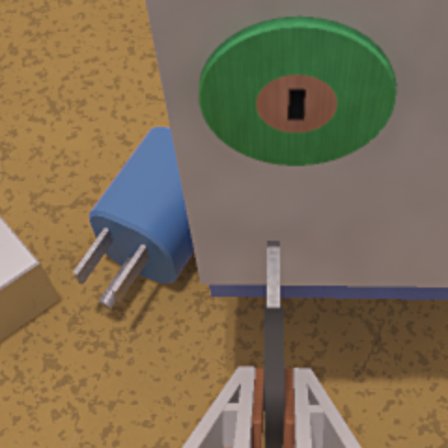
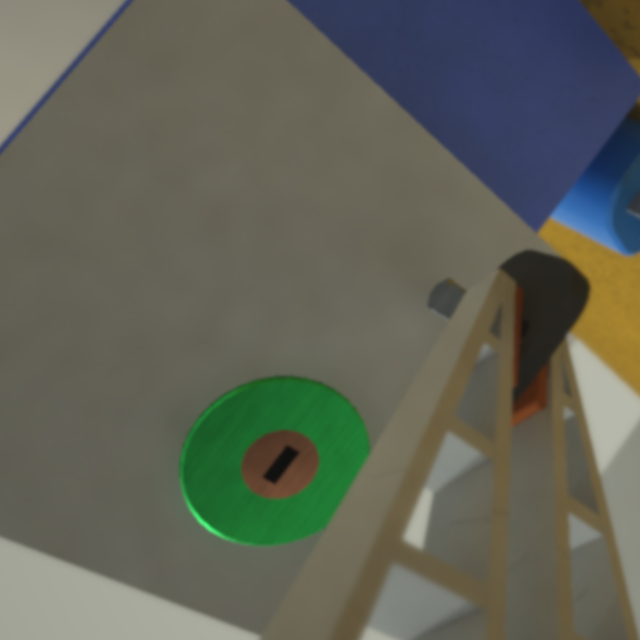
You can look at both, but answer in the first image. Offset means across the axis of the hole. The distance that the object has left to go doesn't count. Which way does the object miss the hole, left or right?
left
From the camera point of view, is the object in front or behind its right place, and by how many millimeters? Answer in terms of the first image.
Behind, 40.5 mm
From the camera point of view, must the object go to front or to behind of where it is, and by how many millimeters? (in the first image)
To front, 40.5 mm
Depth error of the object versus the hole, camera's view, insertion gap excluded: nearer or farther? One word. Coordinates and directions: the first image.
farther
